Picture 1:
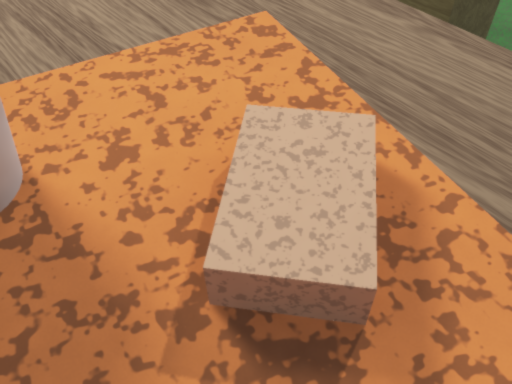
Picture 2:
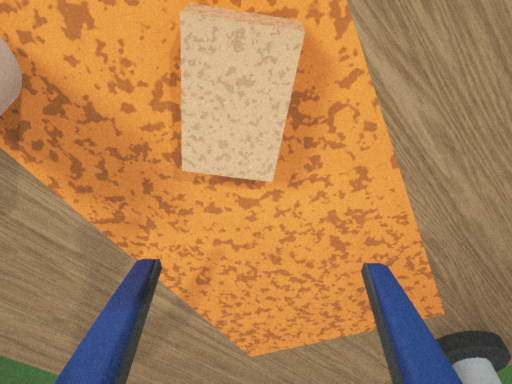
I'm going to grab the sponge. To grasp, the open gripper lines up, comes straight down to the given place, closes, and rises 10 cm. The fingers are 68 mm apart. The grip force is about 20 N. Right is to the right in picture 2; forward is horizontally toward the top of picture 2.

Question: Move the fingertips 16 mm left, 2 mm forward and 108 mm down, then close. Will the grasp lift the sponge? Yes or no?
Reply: Yes

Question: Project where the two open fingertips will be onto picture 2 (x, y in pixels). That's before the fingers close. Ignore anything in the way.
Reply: [179, 117] and [292, 118]

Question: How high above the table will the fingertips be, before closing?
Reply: 15 mm

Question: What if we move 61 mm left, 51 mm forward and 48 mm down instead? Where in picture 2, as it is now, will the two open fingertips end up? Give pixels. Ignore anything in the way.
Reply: [1, 62] and [188, 63]
